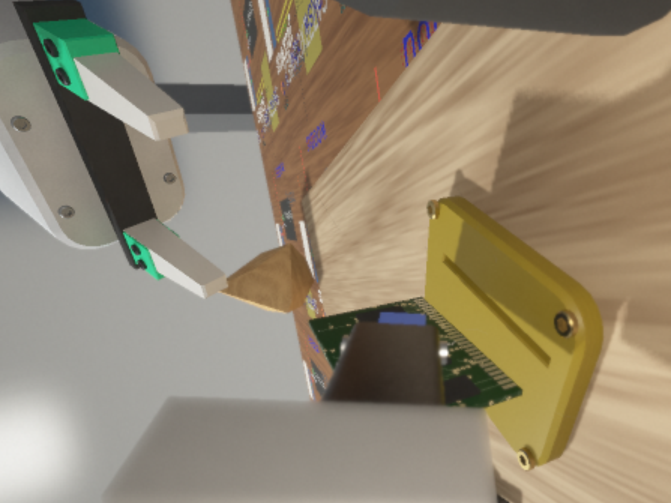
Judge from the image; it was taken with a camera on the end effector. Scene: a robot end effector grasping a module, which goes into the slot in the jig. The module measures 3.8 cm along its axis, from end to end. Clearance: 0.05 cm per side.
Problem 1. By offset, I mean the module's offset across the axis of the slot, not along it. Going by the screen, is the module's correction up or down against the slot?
The correction is up on the screen.
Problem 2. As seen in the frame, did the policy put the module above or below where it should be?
Below
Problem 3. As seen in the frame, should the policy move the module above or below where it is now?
Above
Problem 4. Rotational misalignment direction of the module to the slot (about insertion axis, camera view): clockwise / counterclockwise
counterclockwise
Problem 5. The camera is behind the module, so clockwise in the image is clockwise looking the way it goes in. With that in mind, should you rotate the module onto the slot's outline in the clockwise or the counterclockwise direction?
Rotate it in the clockwise direction.
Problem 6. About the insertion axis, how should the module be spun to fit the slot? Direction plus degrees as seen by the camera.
CW 8°
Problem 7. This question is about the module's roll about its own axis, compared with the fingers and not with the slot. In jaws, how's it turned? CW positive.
-8°
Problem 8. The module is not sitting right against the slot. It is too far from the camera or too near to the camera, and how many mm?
Too far from the camera, by 1.4 mm.
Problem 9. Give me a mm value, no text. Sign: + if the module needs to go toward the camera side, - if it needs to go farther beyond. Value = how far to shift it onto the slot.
1.4
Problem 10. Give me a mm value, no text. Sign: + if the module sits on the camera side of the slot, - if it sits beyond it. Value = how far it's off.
-1.4
